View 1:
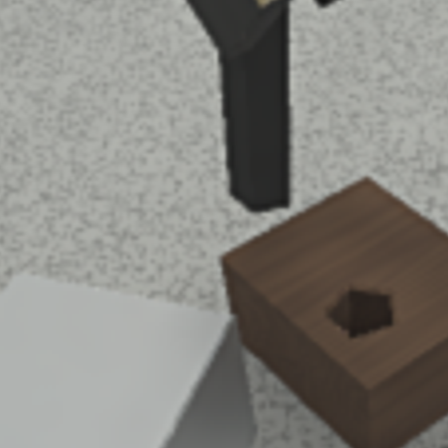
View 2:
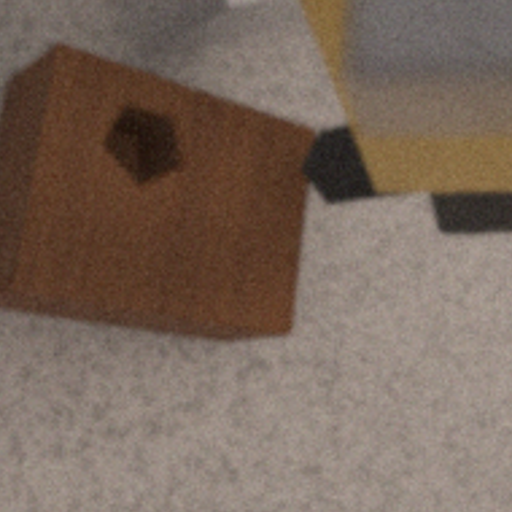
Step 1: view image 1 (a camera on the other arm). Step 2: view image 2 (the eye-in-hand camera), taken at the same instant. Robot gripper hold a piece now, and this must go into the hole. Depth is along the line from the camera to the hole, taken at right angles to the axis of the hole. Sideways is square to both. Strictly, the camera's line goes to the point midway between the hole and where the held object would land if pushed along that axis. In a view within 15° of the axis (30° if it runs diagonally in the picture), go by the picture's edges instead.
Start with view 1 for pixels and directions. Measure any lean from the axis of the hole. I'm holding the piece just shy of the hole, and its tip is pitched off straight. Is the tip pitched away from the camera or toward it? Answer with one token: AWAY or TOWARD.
TOWARD

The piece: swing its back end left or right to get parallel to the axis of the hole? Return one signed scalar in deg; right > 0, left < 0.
-4

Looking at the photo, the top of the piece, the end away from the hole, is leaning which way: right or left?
right

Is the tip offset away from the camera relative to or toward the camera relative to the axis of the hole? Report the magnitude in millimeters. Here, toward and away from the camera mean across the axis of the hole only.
away, 25.3 mm

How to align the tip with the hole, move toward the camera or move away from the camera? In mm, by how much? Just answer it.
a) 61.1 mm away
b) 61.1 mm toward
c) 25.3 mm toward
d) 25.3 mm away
c

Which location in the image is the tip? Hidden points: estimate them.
(263, 196)

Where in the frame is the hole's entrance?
(362, 309)

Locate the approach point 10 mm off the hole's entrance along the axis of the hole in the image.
(360, 276)

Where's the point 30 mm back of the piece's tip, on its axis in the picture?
(258, 75)

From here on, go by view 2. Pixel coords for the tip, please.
(331, 167)

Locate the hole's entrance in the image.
(146, 142)

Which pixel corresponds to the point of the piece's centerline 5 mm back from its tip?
(345, 165)

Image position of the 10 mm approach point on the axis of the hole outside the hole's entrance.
(170, 131)

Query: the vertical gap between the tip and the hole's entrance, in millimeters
12.8 mm

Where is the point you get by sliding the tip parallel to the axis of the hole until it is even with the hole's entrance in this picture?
(296, 179)

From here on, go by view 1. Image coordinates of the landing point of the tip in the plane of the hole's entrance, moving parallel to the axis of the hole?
(269, 239)
